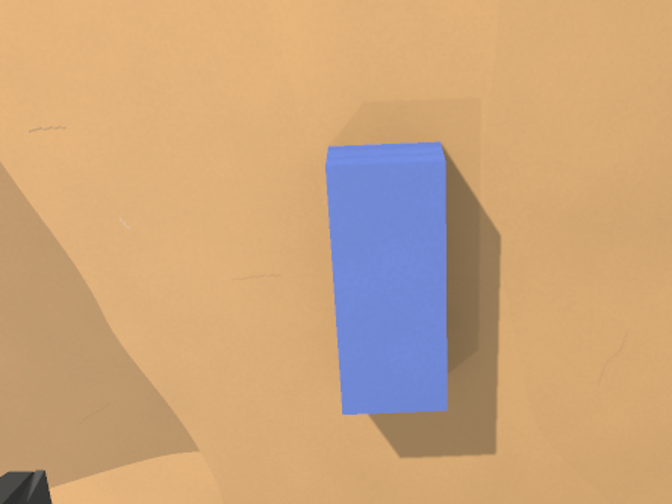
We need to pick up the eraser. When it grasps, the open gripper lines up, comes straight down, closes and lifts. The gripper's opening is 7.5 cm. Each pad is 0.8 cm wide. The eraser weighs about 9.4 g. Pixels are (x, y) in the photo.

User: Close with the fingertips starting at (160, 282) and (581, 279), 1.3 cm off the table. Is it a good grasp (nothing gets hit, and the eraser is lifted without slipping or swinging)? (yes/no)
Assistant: no
